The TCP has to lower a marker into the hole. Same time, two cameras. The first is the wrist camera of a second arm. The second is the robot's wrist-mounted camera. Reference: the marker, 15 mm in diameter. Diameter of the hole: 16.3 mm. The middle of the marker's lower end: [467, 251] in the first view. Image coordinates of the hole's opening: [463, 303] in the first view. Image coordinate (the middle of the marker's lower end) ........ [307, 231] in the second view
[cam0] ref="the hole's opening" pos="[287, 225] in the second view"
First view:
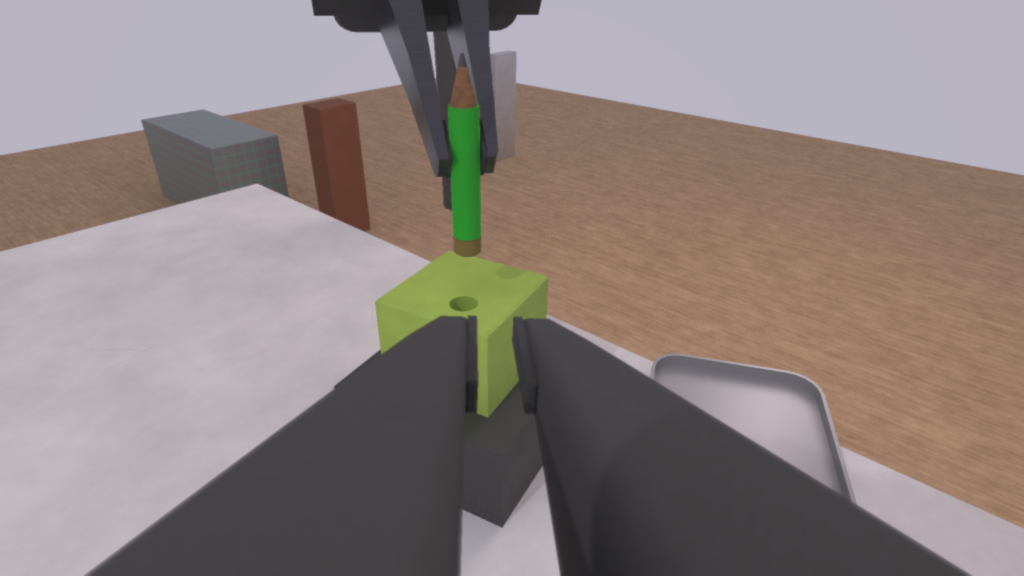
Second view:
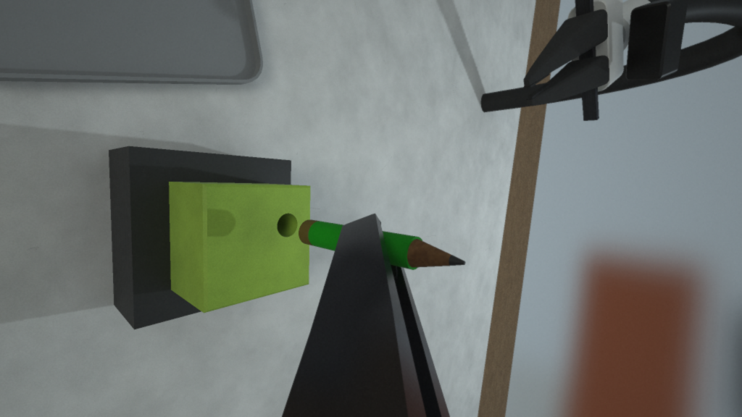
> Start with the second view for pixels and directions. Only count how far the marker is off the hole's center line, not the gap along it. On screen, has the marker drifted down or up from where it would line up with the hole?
Down
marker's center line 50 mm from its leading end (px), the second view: [369, 244]
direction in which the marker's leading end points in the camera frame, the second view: [-0.75, -0.08, 0.65]
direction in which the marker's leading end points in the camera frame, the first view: [-0.02, 0.87, 0.50]
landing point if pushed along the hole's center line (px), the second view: [279, 226]
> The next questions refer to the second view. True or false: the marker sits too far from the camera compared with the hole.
False
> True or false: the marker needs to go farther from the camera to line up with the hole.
True
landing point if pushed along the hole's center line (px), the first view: [469, 298]
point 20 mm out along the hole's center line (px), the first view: [462, 271]
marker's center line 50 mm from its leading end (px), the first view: [465, 161]
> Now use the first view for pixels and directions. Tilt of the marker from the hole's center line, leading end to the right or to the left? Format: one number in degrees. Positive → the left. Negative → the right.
0
